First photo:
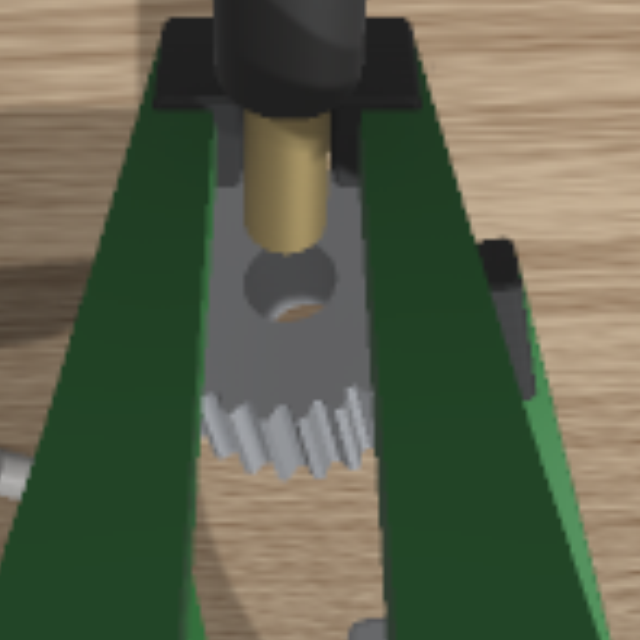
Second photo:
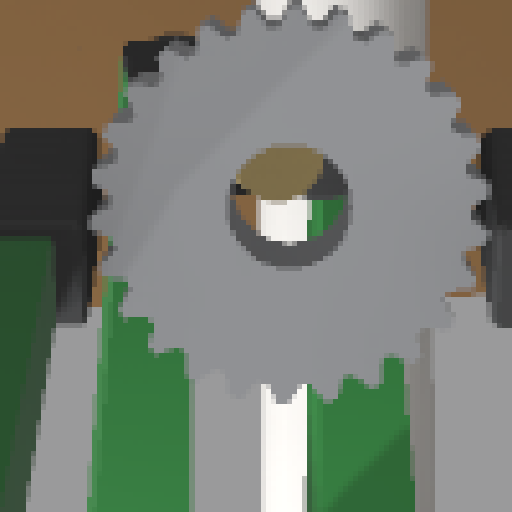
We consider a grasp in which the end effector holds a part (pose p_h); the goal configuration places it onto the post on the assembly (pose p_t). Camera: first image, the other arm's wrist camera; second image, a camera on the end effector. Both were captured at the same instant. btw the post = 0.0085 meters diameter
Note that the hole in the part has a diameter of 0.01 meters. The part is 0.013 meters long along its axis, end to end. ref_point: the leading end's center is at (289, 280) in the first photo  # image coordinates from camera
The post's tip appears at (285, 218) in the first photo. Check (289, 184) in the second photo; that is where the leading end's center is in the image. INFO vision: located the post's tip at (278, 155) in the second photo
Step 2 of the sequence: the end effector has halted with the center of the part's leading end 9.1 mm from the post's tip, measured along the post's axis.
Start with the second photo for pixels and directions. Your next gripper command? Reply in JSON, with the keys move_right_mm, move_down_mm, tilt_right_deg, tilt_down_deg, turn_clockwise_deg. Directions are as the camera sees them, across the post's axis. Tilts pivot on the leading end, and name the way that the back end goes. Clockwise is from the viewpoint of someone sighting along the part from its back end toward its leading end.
{"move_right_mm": 0.5, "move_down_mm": -1.5, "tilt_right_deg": 10, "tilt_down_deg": -1, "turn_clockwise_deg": 0}
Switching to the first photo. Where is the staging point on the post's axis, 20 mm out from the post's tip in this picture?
(283, 323)
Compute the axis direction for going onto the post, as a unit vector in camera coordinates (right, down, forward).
[0.01, -0.71, -0.70]
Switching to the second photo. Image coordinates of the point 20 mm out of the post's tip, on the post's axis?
(318, 183)
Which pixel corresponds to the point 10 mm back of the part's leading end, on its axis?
(289, 201)
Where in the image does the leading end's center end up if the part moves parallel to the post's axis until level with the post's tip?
(272, 172)
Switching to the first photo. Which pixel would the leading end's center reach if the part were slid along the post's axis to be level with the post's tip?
(291, 230)
